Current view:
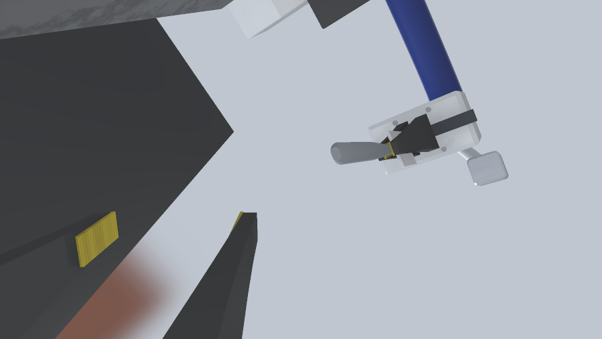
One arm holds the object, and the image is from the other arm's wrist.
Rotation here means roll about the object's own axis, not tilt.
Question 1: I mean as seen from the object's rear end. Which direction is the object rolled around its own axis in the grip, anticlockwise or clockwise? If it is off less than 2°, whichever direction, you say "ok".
clockwise
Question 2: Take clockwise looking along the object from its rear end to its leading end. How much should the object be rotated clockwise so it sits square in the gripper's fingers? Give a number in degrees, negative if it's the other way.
-5
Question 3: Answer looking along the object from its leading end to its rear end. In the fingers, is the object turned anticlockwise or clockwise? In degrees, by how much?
5° anticlockwise
